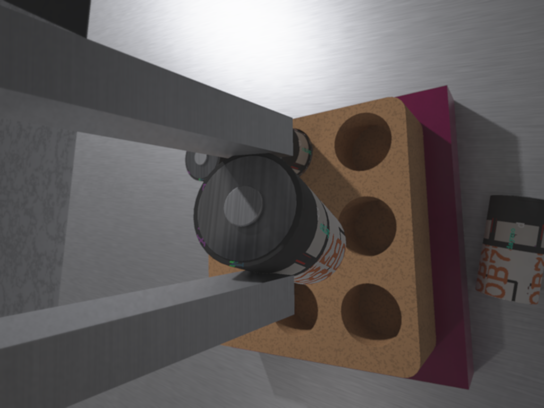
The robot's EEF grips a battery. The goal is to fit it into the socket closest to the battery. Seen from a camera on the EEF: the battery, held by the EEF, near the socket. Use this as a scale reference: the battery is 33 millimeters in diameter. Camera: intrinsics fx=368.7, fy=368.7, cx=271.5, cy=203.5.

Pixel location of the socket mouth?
(365, 226)
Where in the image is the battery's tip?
(306, 244)
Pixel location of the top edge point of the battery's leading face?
(308, 206)
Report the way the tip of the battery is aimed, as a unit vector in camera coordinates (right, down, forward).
[0.36, 0.27, 0.89]
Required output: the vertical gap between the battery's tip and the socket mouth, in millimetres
73 mm
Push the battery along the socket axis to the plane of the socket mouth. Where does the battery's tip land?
(365, 241)
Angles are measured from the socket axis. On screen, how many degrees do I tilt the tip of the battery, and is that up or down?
11.1°, up
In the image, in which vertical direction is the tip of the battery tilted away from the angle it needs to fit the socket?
Down
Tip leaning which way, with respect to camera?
Away from the camera.
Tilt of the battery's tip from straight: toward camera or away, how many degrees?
Away, 11.6°
